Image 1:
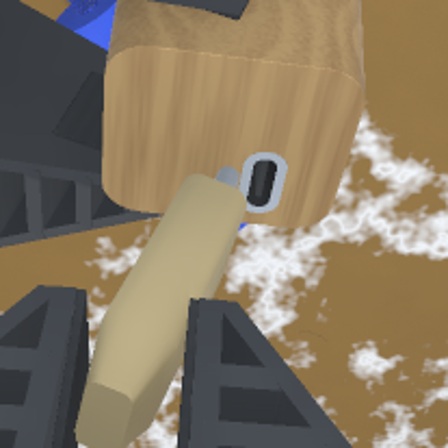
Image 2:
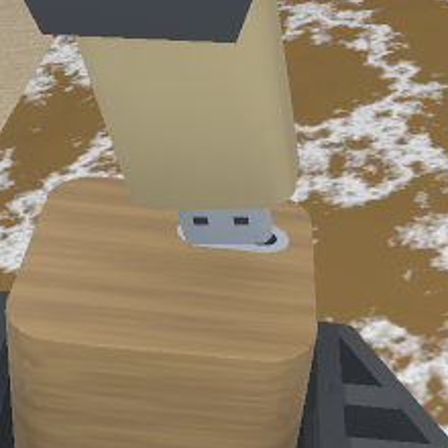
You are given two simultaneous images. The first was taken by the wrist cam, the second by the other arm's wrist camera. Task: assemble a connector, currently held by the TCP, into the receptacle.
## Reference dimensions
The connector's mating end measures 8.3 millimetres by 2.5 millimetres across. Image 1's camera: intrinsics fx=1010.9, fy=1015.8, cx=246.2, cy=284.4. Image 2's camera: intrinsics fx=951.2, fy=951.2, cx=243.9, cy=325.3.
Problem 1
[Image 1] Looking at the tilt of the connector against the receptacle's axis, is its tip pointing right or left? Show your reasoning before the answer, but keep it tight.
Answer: Tip at (223, 194)
30 mm back along its center line: (130, 368)
If it were straight, that would be at (208, 430)
The difference has a component of 77.8 px left
At about 10.48 px/mm, that's 77.8 / 10.48 = 7.4 mm
Its tail end leans asin(7.4 / 30) = 14° that way, so its tip points right
Final answer: right
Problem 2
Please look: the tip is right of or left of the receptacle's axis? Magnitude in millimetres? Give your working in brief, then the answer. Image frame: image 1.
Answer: Tip at (223, 194), receptacle at (261, 183)
Gap along the axis ≈ 2.7 mm
Pushed straight in, it lands at (224, 176)
Its miss has a component of 37.7 px left
Scale that way ≈ 8.54 px/mm
Offset = 37.7 / 8.54 = 4.4 mm
Final answer: left, 4.4 mm
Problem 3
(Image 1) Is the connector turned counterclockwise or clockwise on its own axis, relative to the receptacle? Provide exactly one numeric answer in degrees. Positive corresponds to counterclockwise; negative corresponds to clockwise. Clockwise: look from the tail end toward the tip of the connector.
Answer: -6
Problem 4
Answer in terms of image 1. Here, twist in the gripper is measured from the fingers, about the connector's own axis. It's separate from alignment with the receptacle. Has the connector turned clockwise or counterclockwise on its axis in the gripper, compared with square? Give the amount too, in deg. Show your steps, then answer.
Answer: Across its tip, its midline runs from (213, 190) to (233, 198)
Square in the fingers, that would run from (212, 191) to (233, 196)
So it's rolled about 10° clockwise
Final answer: clockwise, 10 degrees
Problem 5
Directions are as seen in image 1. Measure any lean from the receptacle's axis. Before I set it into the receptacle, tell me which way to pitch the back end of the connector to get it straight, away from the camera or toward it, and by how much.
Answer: Away from the camera by 15°
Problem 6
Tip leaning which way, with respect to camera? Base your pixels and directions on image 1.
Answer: Away from the camera.
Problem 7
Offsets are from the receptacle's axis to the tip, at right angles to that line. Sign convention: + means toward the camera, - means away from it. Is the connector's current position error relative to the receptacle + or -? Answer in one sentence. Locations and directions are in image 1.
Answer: The error is +.
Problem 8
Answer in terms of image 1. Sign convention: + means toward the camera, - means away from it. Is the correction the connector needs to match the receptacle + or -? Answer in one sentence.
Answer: The correction is -.
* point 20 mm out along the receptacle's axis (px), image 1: (256, 327)
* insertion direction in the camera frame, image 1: [0.03, -0.82, 0.57]
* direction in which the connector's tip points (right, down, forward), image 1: [0.27, -0.60, 0.75]
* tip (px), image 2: (228, 235)
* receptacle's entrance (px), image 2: (233, 235)
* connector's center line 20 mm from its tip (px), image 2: (185, 57)
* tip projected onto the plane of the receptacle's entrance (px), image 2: (226, 260)
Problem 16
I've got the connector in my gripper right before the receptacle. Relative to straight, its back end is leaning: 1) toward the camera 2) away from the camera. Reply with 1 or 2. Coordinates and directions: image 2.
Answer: 1
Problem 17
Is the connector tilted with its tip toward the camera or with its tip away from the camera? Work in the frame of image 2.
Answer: It's tilted 16° with its tip away from the camera.
